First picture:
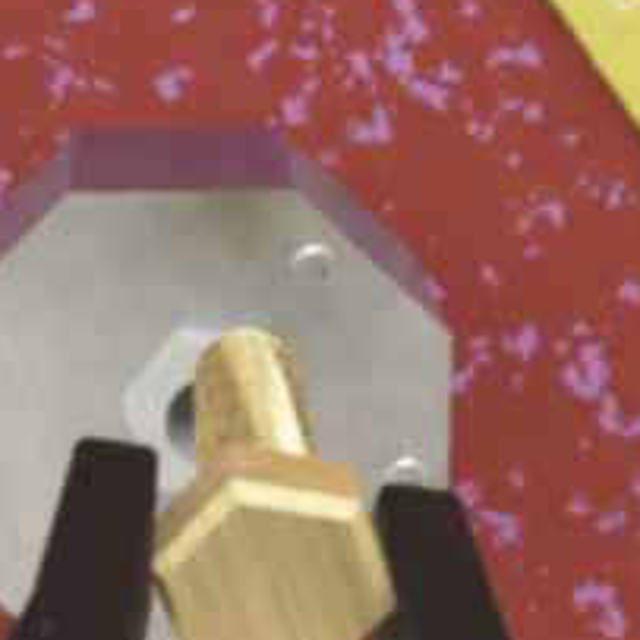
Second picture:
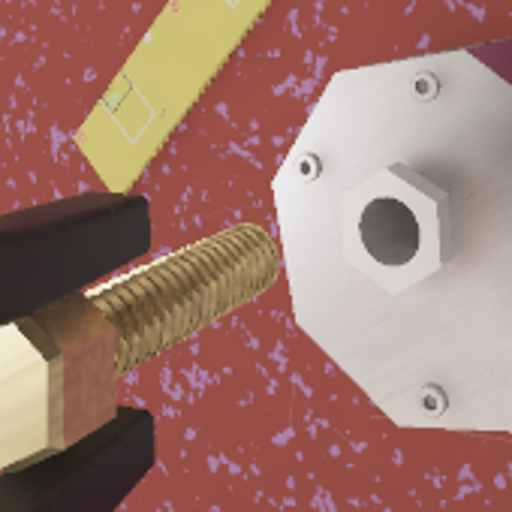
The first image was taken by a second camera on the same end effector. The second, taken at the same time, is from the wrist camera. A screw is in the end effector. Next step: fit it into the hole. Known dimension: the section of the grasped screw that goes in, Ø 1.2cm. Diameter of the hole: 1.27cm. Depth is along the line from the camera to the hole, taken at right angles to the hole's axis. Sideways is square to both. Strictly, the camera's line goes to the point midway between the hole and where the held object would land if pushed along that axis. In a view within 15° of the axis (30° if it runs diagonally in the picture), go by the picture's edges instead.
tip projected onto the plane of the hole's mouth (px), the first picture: (237, 311)
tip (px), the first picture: (245, 377)
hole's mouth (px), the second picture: (389, 231)
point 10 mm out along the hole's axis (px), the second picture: (361, 248)
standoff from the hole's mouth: 20 mm
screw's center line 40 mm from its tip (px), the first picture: (269, 557)
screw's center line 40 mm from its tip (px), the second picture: (47, 362)
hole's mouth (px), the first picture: (215, 422)
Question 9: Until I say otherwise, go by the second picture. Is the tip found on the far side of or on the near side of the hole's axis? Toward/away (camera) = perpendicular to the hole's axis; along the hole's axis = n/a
far side
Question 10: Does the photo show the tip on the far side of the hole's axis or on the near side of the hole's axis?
far side
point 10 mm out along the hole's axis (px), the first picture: (218, 458)
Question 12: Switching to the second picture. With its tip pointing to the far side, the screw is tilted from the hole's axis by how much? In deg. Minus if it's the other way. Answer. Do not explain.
0.0
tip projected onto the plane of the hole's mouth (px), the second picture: (319, 222)
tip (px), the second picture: (252, 256)
